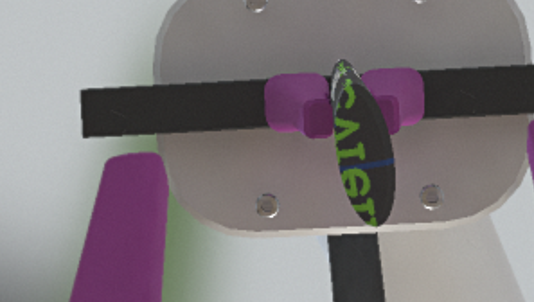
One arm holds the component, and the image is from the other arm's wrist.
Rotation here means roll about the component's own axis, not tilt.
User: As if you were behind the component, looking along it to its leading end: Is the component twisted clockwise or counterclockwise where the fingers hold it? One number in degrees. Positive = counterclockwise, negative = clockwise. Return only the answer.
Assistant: -6
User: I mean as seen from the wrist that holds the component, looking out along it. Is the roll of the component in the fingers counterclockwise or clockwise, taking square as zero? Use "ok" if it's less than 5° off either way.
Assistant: clockwise
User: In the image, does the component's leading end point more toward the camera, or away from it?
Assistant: toward
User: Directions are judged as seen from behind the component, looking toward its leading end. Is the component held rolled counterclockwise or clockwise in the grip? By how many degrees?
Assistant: 6° clockwise
